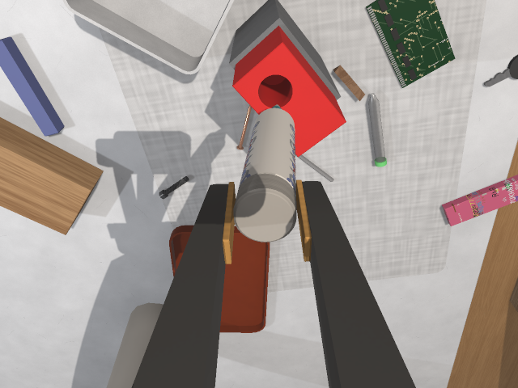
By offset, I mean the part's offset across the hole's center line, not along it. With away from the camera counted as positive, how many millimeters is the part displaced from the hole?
0.9 mm
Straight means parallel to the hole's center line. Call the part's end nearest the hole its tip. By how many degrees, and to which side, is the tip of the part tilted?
4° to the right
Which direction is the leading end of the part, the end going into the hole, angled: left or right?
right
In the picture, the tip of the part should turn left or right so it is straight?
left
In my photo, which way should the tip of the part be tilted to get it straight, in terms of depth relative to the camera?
Toward the camera
